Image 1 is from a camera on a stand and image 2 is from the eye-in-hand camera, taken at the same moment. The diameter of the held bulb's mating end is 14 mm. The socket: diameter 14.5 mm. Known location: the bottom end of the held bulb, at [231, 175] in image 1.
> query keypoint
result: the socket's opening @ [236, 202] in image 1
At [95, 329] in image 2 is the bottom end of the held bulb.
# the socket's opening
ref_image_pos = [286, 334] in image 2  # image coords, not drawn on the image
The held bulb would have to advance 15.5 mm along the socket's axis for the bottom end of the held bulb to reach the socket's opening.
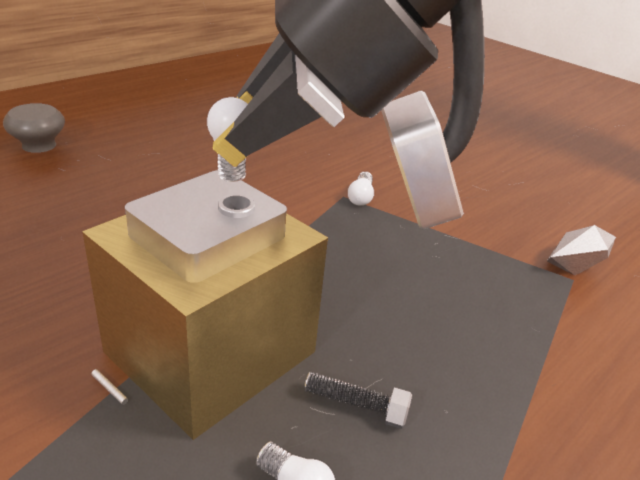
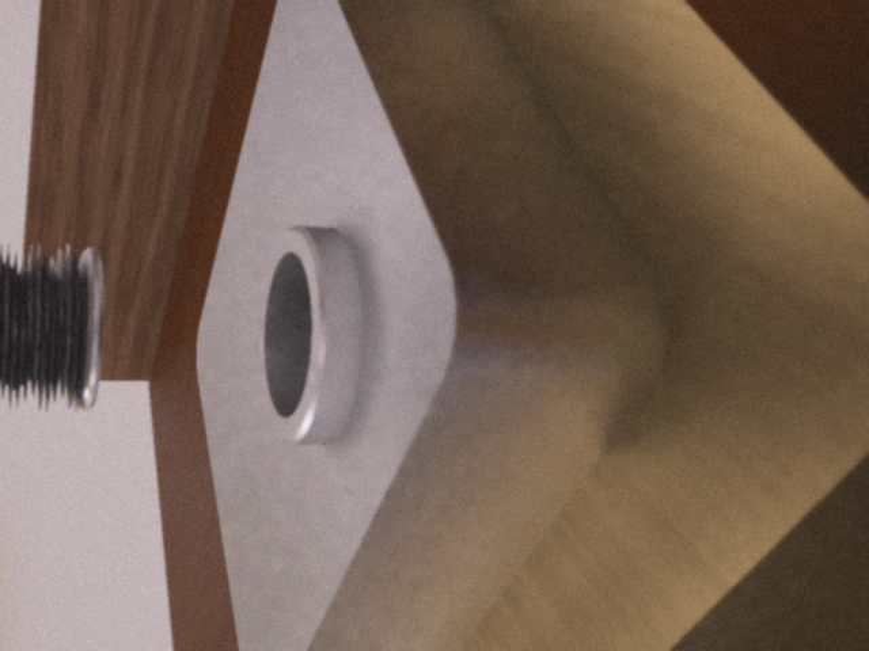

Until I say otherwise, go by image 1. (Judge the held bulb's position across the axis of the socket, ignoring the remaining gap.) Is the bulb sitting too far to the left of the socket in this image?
Yes
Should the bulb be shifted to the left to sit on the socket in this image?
No
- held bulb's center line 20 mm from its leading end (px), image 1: [231, 139]
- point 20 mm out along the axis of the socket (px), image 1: [236, 168]
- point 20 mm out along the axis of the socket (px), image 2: [37, 327]
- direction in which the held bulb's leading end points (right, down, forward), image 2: [0.90, 0.04, 0.43]
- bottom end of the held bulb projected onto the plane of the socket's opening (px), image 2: [278, 334]
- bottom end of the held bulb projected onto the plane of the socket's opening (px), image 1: [231, 202]
